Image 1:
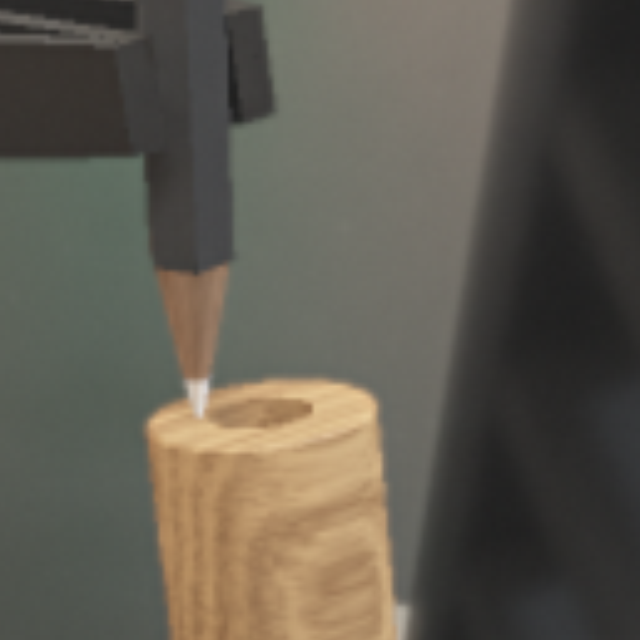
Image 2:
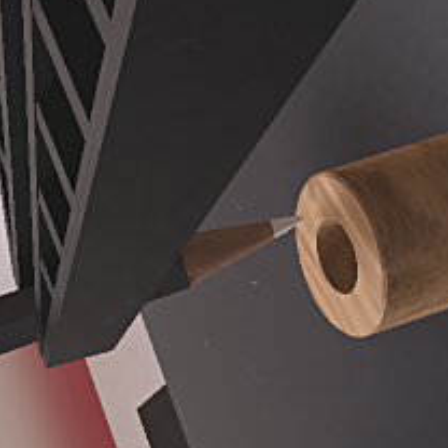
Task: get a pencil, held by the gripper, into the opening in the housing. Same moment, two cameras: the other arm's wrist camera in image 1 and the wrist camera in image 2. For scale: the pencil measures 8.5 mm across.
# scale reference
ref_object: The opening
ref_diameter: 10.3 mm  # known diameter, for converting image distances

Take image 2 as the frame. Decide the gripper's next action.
Swing the pencil's tail end 14 deg toward the camera, pivoting on its leading end. Shift the pencil 6 mm down in the image and 3 mm toward the camera. Then slide it straight in.
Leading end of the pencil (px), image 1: [198, 414]
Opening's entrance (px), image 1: [260, 413]
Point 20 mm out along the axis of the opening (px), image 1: [239, 211]
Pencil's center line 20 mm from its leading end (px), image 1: [190, 225]
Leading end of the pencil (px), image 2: [302, 218]
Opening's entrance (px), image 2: [336, 257]
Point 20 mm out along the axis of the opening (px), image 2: [198, 301]
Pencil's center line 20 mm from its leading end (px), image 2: [160, 269]
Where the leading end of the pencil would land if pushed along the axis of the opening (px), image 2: [313, 214]
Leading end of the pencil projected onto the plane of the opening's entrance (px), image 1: [200, 430]
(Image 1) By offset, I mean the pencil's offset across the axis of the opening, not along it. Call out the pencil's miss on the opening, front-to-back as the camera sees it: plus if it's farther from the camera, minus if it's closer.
-4 mm
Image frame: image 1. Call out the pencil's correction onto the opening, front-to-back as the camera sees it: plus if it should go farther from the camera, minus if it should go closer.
+4 mm
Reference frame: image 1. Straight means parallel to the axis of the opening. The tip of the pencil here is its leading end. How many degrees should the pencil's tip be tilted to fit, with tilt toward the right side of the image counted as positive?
3°
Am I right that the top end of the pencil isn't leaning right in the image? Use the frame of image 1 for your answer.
No
